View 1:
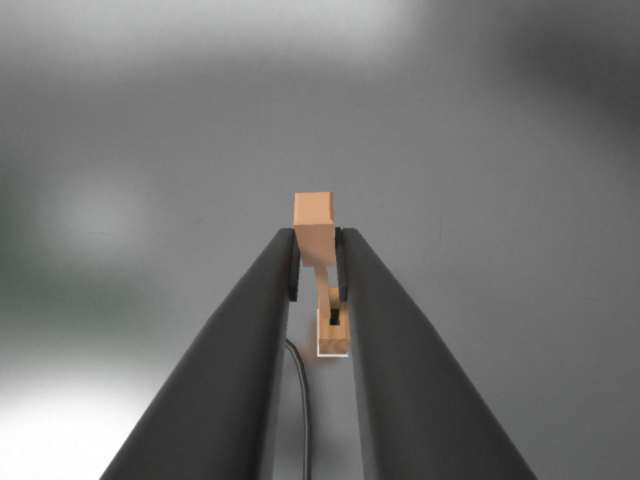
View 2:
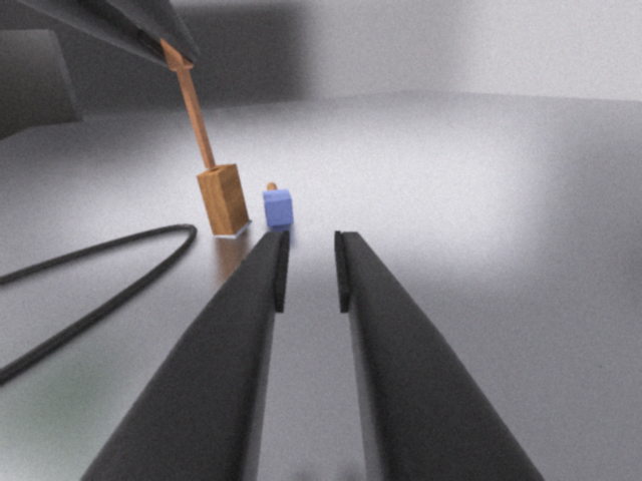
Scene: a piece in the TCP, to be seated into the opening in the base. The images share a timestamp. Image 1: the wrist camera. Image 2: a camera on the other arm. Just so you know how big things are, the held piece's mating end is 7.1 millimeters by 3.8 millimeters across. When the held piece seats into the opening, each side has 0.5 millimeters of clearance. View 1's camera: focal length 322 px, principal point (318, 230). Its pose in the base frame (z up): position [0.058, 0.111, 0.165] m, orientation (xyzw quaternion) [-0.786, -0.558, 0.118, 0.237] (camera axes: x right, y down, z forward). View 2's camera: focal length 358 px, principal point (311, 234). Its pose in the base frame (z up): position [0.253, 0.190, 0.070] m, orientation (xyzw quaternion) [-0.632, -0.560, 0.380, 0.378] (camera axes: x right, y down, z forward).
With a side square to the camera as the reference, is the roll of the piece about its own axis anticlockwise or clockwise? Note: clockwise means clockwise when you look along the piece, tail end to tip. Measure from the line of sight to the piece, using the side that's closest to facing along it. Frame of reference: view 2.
clockwise
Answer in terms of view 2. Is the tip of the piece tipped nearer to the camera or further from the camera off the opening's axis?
nearer
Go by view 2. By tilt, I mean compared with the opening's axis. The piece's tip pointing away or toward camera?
toward
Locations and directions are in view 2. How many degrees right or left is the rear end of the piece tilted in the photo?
2° left.
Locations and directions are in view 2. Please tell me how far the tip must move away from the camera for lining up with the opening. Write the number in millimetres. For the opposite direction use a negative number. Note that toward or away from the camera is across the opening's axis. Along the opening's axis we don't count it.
-4.0
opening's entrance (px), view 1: (334, 317)
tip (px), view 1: (326, 311)
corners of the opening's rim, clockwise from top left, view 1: (329, 308), (339, 308), (339, 325), (329, 325)
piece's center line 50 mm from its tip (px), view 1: (320, 265)
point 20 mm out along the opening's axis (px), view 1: (336, 303)
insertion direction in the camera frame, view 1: [0.01, 0.51, 0.86]
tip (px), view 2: (210, 167)
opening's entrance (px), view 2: (214, 170)
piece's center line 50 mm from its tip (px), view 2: (186, 84)
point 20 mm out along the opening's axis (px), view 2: (206, 138)
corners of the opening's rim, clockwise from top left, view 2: (208, 172), (214, 168), (221, 168), (214, 171)
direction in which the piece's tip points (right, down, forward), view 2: [0.18, 0.91, 0.36]
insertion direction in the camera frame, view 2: [0.14, 0.90, 0.40]
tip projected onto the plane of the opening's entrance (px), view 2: (211, 169)
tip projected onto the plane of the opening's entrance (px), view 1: (326, 312)
